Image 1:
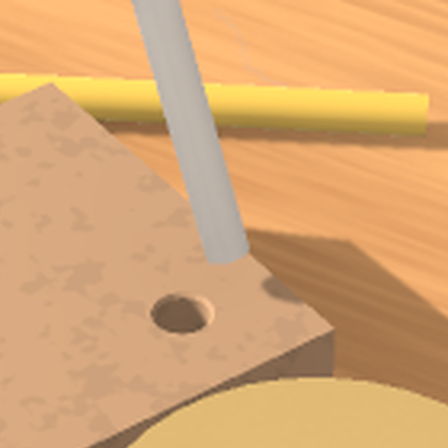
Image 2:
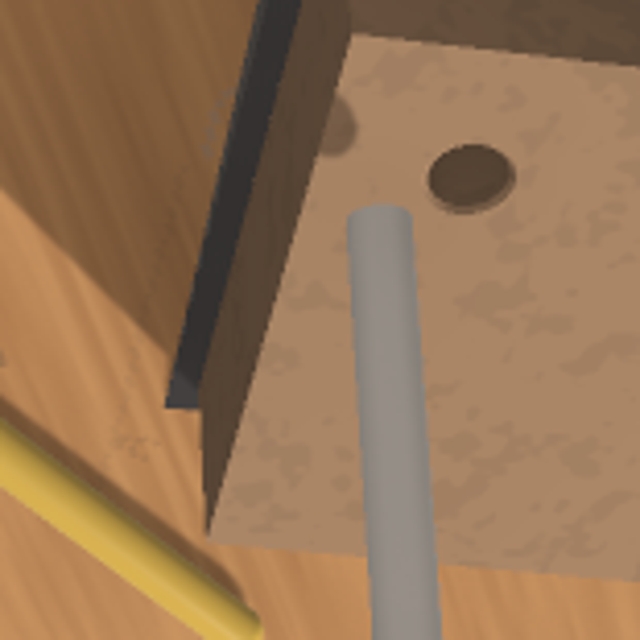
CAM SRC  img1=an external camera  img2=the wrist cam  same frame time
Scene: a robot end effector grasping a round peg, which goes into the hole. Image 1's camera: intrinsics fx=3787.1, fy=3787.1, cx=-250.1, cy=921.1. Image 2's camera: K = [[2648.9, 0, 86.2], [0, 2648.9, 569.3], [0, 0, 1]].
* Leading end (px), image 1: (228, 253)
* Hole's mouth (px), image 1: (182, 313)
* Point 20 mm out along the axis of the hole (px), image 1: (180, 139)
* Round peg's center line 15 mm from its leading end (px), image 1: (186, 108)
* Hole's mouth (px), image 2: (469, 179)
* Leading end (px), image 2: (378, 219)
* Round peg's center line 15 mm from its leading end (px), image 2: (394, 443)
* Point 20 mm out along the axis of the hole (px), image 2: (504, 412)
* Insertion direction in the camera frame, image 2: [-0.01, -0.77, 0.64]
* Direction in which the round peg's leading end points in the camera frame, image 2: [-0.03, -0.94, 0.33]
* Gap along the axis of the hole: 3 mm
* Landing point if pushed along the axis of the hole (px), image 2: (374, 181)
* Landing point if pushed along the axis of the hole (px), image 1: (228, 282)
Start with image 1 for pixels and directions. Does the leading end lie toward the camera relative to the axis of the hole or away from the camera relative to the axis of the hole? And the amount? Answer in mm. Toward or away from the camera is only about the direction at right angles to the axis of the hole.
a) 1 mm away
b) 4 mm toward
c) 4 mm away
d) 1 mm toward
c
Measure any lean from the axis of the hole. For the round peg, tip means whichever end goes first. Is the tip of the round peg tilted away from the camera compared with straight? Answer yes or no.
no
